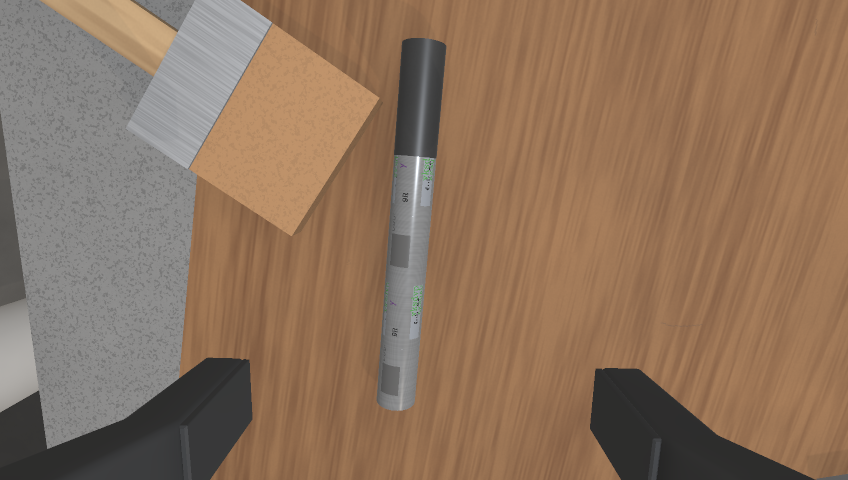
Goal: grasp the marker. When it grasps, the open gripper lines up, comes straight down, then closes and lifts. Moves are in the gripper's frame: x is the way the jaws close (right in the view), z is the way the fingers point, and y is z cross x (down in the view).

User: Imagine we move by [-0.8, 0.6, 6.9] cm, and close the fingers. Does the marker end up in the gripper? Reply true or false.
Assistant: true
